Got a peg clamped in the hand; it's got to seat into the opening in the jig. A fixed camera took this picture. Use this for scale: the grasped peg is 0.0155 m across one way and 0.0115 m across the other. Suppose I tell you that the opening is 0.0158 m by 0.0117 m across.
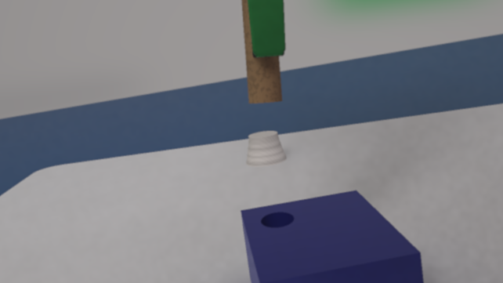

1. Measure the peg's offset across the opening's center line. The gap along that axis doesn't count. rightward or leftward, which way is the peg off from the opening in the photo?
rightward

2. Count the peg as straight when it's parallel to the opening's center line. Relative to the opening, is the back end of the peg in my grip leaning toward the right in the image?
Yes

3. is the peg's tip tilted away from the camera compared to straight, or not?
no

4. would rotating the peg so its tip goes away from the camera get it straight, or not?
yes
